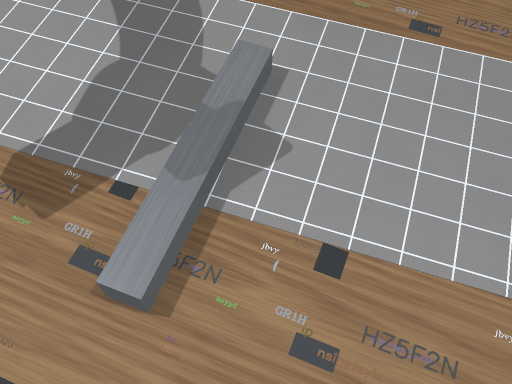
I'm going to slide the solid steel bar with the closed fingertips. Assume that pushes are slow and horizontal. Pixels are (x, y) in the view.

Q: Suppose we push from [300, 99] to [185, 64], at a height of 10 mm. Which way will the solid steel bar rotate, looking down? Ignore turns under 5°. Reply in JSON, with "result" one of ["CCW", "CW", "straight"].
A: {"result": "CCW"}
